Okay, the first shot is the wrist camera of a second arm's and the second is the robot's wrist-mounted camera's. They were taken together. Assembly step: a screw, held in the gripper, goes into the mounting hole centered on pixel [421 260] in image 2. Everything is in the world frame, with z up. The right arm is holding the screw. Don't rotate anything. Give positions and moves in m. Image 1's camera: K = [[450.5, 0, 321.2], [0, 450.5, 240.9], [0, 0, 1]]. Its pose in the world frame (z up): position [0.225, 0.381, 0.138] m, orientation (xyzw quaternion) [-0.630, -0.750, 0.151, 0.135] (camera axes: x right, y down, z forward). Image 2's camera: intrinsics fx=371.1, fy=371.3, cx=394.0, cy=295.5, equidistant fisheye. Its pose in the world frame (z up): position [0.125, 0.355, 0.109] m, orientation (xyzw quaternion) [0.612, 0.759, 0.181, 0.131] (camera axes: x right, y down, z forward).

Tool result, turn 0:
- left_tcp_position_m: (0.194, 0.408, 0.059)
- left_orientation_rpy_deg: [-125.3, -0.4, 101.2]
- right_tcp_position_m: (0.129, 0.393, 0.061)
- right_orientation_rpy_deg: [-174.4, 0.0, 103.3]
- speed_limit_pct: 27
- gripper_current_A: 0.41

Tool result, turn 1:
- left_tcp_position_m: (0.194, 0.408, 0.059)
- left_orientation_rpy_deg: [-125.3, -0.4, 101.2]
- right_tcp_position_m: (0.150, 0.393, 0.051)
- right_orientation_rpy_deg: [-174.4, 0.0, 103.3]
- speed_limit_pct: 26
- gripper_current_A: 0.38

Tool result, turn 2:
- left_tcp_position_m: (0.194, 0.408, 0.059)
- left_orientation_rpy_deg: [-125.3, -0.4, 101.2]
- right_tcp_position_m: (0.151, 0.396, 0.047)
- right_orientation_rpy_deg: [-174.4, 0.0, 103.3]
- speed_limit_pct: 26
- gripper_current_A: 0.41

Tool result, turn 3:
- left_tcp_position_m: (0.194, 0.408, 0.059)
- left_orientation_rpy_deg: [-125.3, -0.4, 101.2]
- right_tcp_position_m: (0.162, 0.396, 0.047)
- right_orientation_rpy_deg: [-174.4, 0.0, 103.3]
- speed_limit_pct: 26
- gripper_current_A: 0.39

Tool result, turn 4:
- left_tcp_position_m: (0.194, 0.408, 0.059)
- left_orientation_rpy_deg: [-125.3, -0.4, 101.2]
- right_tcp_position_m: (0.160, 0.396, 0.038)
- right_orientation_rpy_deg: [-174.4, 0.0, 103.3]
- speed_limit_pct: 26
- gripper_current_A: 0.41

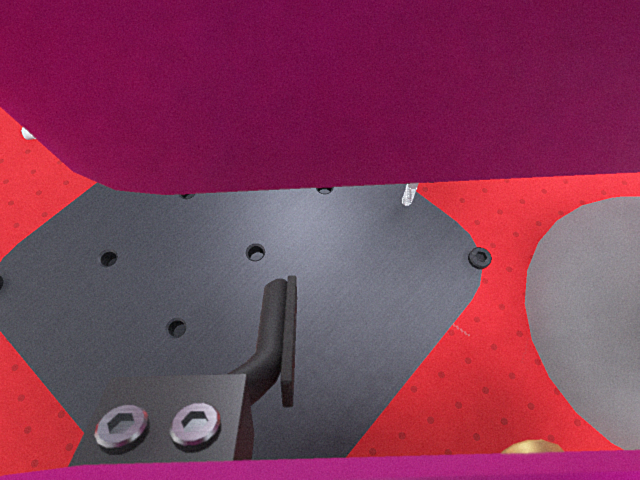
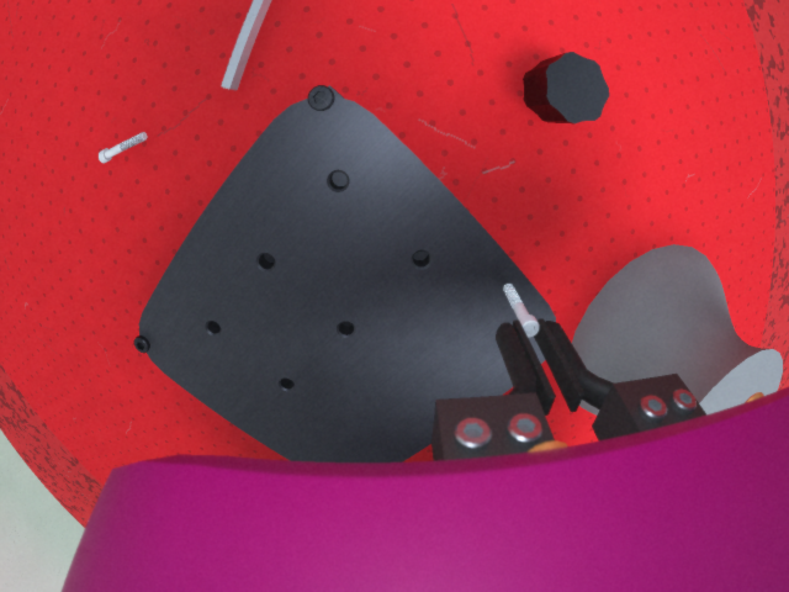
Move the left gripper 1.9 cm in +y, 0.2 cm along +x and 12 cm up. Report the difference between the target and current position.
(0.002, 0.019, 0.120)
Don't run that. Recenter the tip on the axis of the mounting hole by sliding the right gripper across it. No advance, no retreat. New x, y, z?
(0.158, 0.371, 0.038)
